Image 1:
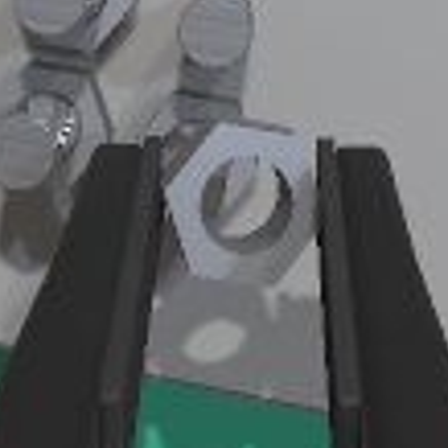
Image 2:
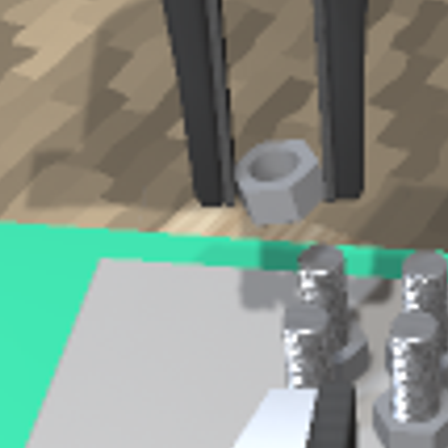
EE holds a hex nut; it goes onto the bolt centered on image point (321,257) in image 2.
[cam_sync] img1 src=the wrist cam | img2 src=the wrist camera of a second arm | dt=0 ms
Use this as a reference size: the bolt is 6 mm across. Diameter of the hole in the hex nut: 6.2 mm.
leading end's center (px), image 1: [234, 189]
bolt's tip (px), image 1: [186, 186]
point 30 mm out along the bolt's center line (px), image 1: [155, 290]
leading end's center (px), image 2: [284, 200]
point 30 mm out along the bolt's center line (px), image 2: [306, 42]
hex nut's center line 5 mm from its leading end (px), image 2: [274, 166]
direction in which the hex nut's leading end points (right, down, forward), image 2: [0.17, 0.67, 0.72]
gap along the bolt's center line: 10 mm
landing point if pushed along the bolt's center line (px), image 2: [290, 266]
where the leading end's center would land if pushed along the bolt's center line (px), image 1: [237, 164]
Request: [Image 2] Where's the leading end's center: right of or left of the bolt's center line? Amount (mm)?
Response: 4 mm left
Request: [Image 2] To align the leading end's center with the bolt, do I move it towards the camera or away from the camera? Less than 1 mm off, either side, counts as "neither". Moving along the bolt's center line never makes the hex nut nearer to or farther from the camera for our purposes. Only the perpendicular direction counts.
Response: away
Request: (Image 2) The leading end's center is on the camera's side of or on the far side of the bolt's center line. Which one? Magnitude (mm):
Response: 1 mm to the camera's side
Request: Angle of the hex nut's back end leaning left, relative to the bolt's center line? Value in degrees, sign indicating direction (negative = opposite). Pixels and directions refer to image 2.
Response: +11
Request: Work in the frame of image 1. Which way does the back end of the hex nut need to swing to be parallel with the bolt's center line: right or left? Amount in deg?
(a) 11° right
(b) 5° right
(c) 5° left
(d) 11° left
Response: d
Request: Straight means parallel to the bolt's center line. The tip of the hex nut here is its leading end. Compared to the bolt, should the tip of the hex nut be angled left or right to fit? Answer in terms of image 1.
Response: Right.
